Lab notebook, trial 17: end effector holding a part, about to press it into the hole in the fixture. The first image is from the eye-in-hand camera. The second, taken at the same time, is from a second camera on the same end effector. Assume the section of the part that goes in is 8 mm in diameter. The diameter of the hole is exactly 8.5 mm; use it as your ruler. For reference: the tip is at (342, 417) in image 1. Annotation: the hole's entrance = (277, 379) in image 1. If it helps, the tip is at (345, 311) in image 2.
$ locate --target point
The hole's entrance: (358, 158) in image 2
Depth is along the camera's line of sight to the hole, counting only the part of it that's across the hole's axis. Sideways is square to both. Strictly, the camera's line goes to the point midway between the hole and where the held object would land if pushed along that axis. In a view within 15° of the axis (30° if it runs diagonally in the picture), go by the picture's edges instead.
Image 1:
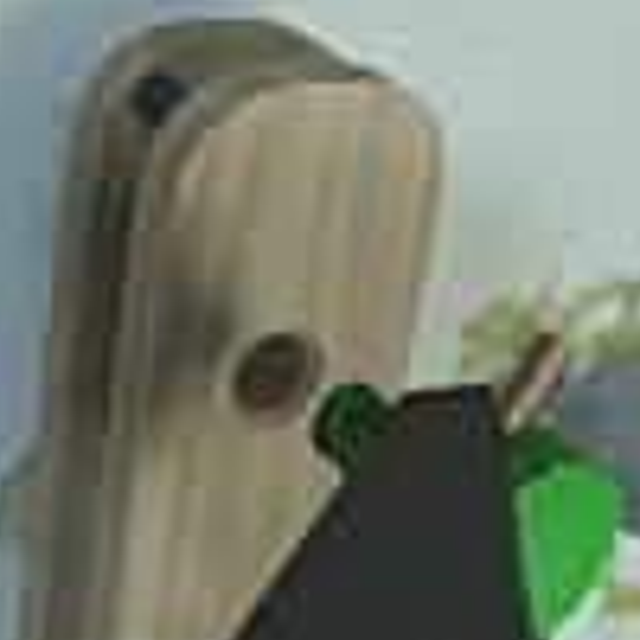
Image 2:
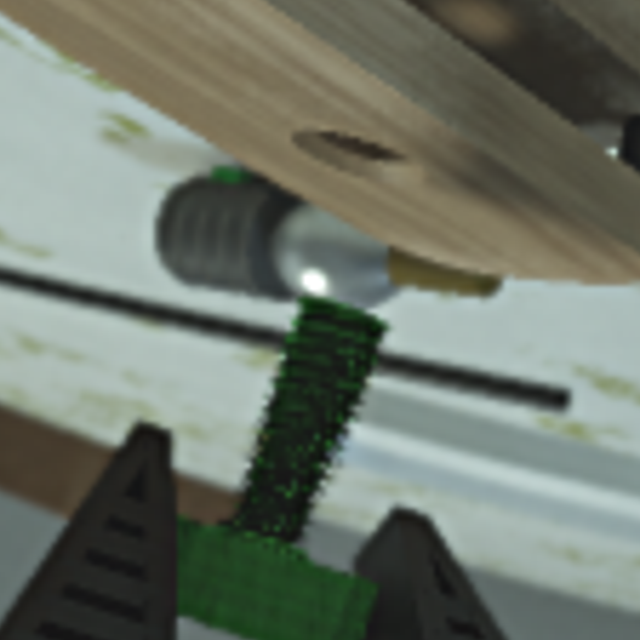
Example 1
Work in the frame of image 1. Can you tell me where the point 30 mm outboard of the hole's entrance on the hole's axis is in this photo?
(471, 535)
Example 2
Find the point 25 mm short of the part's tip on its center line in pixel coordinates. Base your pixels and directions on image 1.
(526, 554)
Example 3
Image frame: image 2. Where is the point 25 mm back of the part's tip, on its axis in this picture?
(237, 607)
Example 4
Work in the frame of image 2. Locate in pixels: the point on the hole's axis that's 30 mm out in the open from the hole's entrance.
(239, 512)
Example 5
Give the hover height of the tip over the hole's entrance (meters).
0.0122 m
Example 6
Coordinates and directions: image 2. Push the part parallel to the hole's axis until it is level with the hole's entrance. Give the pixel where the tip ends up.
(391, 170)
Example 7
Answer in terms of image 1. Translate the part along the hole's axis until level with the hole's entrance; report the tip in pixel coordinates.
(268, 359)
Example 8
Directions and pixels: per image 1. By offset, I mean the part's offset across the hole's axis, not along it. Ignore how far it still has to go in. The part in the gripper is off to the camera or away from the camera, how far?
To the camera, 2.7 mm.
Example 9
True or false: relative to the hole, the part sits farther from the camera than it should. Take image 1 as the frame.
False
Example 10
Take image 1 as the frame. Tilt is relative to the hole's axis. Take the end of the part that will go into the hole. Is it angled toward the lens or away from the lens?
Toward the lens
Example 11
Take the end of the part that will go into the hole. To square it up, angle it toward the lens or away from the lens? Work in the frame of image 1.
Away from the lens
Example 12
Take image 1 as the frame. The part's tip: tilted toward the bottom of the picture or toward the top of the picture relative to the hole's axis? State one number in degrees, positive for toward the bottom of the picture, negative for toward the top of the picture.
1
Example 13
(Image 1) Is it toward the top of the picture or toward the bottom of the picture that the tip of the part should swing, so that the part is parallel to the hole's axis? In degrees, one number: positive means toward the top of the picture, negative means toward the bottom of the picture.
1
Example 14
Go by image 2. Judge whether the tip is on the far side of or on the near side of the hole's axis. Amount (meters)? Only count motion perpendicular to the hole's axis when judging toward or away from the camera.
Far side, 0.0006 m
